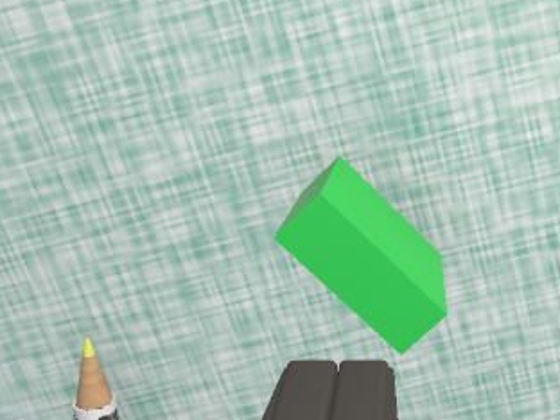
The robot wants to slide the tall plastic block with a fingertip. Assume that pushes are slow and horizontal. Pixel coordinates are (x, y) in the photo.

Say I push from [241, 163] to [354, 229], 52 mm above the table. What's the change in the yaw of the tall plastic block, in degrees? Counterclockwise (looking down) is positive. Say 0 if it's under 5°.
-12

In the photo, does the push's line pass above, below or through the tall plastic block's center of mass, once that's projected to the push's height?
Above it

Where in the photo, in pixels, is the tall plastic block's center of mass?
[368, 247]
